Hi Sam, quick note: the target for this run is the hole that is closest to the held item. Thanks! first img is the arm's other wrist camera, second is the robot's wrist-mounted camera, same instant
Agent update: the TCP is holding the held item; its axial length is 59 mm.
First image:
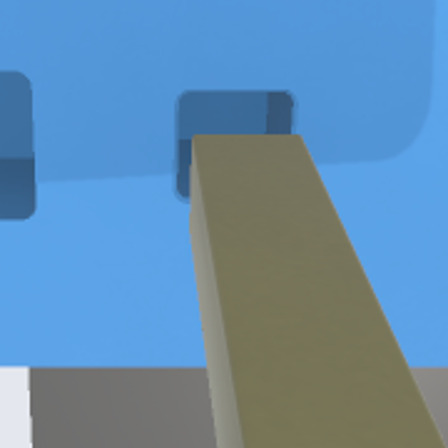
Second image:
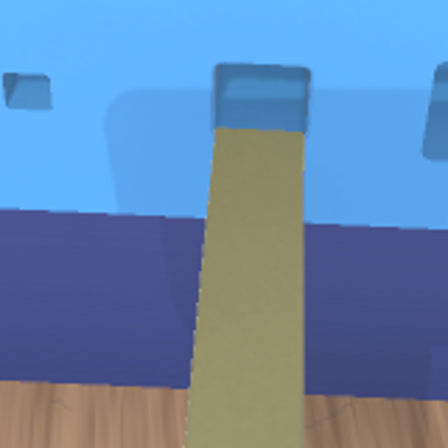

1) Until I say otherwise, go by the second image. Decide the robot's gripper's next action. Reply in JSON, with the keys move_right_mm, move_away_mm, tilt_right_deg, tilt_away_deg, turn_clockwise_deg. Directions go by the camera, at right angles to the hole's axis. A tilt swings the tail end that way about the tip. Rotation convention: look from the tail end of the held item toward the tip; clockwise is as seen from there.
{"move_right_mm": 0.0, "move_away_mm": 0.0, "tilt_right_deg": 0, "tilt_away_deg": 0, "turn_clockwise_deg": 0}
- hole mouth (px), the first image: [234, 147]
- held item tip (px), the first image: [244, 185]
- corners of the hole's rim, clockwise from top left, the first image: [179, 93], [294, 93], [287, 200], [176, 200]
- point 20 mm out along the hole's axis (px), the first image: [258, 235]
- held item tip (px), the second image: [258, 162]
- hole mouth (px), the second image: [261, 103]
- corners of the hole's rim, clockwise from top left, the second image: [214, 64], [311, 69], [305, 140], [213, 136]
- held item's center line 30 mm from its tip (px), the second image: [246, 402]
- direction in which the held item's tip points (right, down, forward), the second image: [0.02, -0.60, 0.80]
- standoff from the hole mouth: 10 mm
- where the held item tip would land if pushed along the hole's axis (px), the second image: [261, 103]
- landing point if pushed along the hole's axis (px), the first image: [234, 147]
